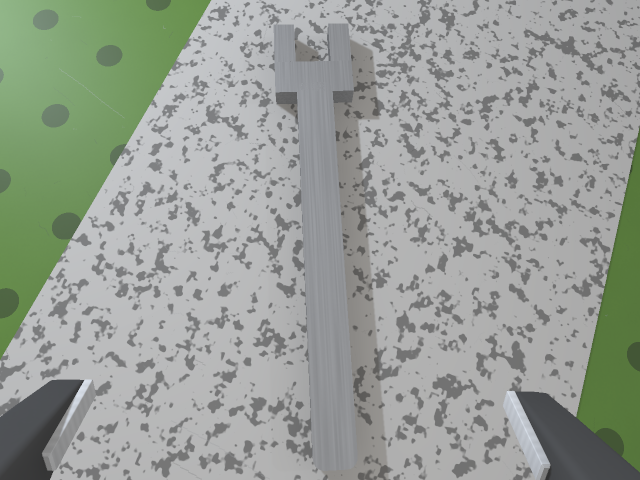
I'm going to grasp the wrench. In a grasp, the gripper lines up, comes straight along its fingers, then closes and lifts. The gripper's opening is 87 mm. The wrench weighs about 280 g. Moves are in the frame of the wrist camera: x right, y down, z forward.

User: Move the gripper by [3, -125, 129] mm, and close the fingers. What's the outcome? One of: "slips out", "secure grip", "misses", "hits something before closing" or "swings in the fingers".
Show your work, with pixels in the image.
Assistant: Open fingertips: [226, 39] and [409, 47]
Their height above the table: 10 mm
Way in: clear.
The fingers overlap it by 1 mm from their tips.
They meet a corner or a slope.
That's too steep for friction to hold.
Answer: slips out

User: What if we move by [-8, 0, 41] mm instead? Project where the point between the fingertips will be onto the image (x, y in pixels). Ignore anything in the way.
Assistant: [281, 349]

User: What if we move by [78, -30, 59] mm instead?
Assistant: [542, 246]

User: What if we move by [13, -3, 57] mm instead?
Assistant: [348, 327]

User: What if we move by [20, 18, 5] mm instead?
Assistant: [394, 467]

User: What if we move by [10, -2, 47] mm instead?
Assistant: [339, 337]

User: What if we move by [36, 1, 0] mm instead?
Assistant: [469, 396]

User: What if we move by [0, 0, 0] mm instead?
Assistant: [301, 392]

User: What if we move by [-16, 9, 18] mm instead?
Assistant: [240, 407]
